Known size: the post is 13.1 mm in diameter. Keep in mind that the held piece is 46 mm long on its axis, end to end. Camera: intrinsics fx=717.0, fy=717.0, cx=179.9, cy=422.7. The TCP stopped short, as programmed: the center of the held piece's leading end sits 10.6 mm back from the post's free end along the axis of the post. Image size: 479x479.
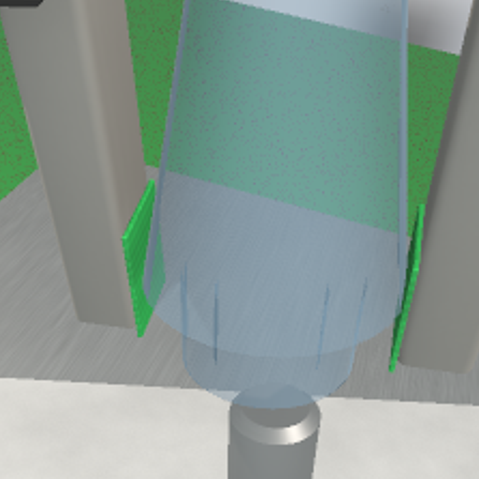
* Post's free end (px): [275, 404]
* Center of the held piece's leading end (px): [266, 353]
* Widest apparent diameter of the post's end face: 70 px
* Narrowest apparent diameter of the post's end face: 46 px
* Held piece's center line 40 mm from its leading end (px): [293, 7]
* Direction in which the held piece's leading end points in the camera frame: [0.02, 0.73, 0.68]
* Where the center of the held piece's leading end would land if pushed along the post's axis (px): [262, 414]
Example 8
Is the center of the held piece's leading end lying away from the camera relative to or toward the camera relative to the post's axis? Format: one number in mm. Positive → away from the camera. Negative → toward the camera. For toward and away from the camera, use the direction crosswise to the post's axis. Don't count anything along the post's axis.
-2.2
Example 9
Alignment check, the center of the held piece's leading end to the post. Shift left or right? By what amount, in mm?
Right, 1.7 mm
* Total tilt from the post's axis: 0°
